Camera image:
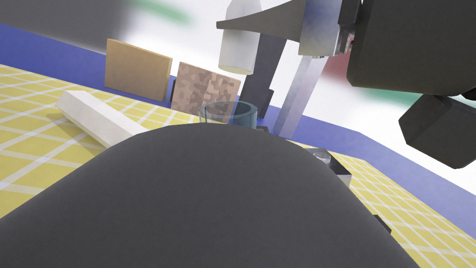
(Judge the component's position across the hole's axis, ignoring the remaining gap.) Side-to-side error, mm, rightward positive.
5 mm
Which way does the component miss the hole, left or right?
right
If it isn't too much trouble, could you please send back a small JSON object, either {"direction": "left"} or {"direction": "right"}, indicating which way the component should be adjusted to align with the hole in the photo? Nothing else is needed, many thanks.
{"direction": "left"}
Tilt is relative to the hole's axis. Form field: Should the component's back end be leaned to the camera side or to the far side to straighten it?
The back end should be leaned 16.0° to the camera side.
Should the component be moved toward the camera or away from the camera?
toward the camera
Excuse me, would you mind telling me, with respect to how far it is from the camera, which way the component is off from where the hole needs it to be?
Too far from the camera
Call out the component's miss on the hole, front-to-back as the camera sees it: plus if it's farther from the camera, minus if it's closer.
+42 mm
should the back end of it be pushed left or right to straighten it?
left
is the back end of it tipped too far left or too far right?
right
